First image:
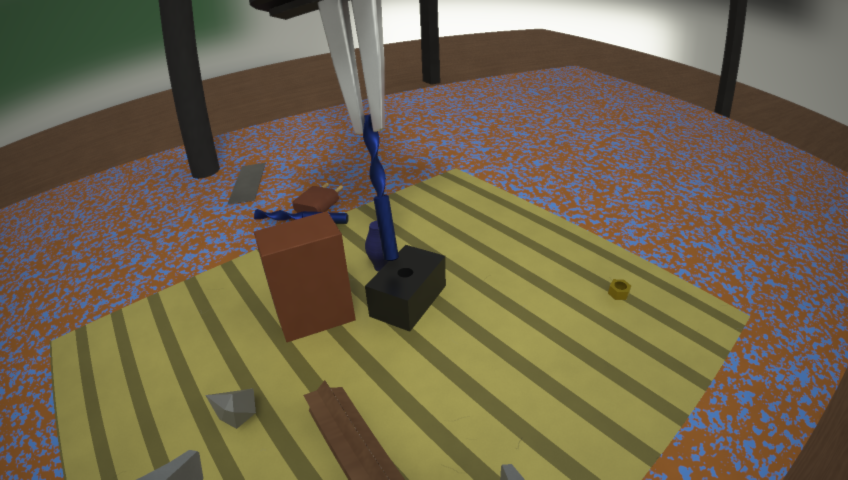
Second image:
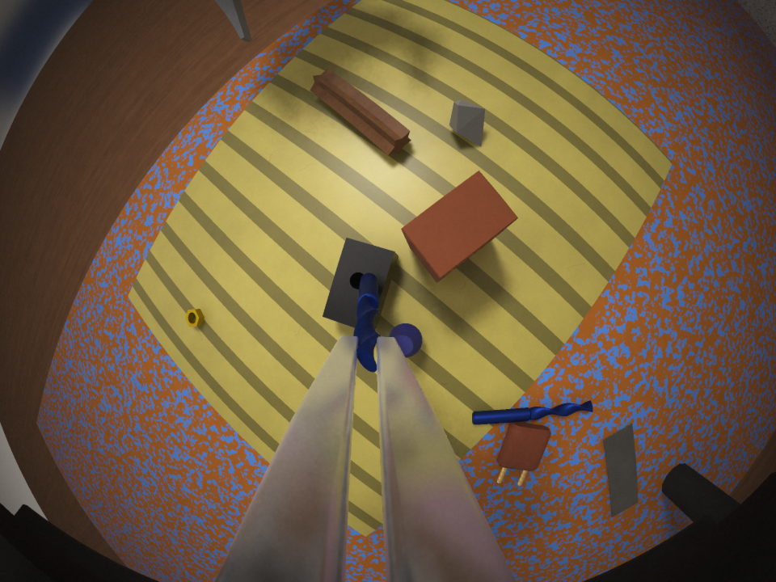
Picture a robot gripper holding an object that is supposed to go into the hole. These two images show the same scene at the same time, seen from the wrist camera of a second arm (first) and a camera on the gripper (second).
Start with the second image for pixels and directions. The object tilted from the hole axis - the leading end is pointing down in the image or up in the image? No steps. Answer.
up

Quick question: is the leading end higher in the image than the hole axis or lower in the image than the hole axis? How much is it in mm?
lower, 0.4 mm

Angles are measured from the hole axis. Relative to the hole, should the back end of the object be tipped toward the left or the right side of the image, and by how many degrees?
Toward the left side, 10 degrees
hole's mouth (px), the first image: (405, 272)
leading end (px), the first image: (391, 259)
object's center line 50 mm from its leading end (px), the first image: (379, 190)
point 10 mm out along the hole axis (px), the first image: (404, 261)
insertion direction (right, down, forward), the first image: [0.05, 0.84, 0.54]
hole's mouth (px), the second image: (358, 280)
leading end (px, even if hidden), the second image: (368, 280)
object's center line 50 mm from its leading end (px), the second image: (368, 307)
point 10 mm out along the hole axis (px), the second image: (354, 280)
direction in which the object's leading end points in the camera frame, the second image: [-0.05, -0.29, 0.96]
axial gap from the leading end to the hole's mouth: 10.6 mm
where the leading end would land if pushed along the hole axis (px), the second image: (371, 281)
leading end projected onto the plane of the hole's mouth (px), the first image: (392, 271)

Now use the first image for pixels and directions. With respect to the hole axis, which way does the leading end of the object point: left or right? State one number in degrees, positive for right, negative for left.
5

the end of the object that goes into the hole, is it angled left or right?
right
